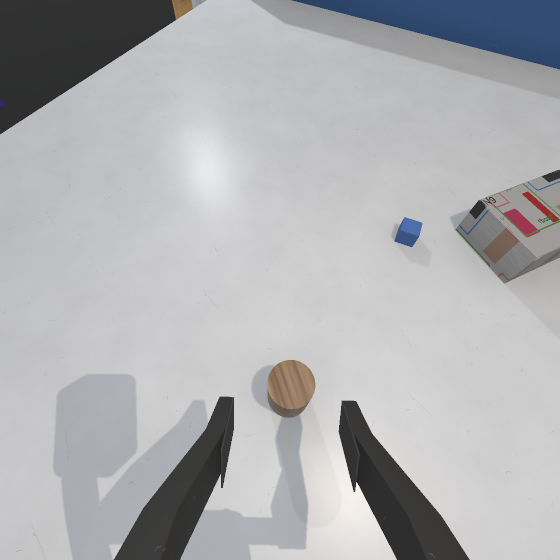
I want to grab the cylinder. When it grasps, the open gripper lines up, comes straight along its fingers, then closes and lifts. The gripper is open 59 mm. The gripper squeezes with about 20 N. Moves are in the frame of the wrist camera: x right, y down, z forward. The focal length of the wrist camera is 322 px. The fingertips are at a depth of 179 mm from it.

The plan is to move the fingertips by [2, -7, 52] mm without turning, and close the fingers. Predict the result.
It's held firmly, and lifts cleanly.

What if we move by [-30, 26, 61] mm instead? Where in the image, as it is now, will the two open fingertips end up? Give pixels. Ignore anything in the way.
[205, 413] and [284, 416]

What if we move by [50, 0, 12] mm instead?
[322, 404] and [421, 407]

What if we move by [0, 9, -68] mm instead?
[206, 521] and [376, 526]

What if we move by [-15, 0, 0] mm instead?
[207, 413] and [313, 417]
